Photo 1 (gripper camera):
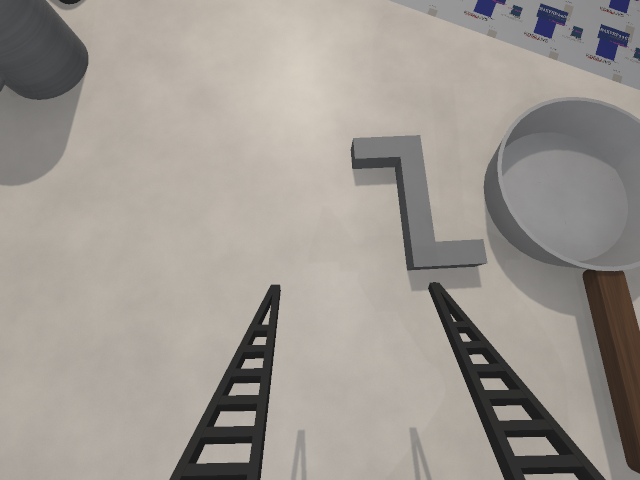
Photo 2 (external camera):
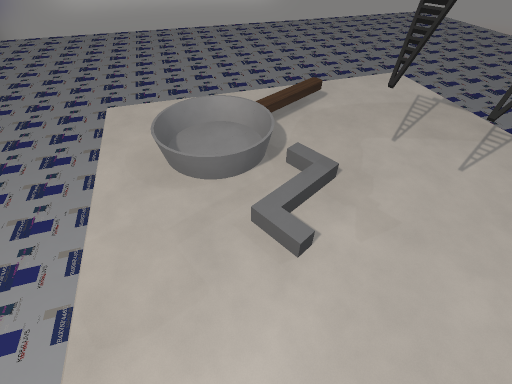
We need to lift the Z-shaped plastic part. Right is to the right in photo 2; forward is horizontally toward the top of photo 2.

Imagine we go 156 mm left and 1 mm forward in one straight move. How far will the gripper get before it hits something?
All the way
